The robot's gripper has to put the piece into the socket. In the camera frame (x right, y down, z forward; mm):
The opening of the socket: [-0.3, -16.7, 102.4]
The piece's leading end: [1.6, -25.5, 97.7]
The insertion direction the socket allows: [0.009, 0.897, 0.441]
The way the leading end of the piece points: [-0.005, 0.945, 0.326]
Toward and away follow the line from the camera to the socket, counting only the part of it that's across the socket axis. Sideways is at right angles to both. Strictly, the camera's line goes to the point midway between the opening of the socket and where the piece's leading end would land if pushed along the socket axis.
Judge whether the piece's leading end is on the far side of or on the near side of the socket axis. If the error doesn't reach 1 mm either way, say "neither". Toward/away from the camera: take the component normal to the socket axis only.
neither
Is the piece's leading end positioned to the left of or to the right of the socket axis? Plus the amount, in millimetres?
1.9 mm right
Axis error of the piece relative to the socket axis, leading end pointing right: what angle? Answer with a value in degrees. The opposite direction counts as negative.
-0.8
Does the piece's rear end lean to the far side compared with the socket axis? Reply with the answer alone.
yes
